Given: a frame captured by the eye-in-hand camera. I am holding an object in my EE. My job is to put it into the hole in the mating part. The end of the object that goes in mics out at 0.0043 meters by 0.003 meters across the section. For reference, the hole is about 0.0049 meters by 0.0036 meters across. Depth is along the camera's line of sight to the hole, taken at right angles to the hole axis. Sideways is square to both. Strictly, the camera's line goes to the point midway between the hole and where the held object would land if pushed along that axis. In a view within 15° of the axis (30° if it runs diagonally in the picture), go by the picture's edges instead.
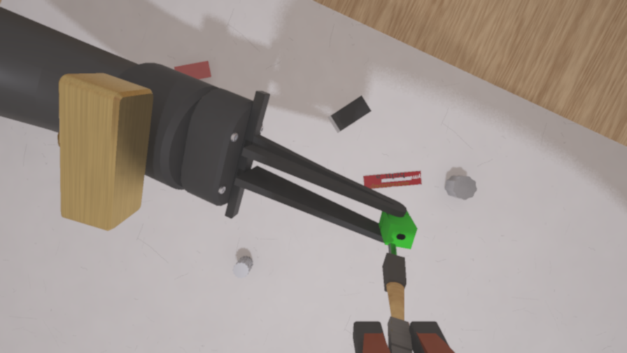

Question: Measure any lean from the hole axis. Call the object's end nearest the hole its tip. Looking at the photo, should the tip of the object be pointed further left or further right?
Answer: It should be pointed further left.
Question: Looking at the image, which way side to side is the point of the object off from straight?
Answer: Right
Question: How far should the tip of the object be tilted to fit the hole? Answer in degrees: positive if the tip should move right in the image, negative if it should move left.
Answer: -8.5°
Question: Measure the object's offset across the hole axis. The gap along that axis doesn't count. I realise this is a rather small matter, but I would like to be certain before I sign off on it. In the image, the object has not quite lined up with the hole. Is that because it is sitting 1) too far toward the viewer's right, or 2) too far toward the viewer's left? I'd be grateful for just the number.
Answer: 2
